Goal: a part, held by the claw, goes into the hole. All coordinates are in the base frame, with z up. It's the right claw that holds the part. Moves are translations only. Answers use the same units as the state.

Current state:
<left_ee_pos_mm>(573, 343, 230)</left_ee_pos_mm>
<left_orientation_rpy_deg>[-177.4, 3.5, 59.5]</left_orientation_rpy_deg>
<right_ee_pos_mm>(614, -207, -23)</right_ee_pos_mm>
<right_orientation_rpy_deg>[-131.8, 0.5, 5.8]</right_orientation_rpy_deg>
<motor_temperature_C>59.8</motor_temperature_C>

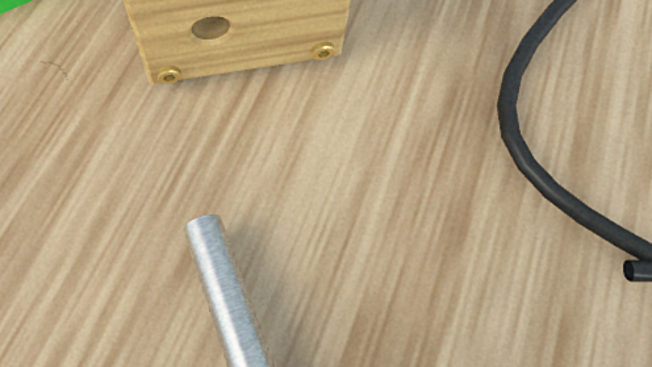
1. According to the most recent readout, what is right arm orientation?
[-131.8, 0.5, 5.8]

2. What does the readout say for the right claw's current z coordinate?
-23
